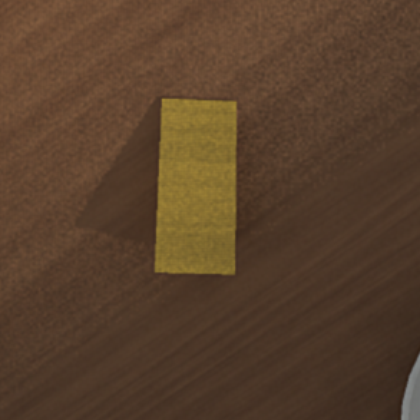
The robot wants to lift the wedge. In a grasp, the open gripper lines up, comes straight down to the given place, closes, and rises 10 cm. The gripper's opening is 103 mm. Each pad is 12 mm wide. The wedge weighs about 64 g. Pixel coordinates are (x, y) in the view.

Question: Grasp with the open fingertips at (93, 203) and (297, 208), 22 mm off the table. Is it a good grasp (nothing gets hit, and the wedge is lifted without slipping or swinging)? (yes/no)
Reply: yes
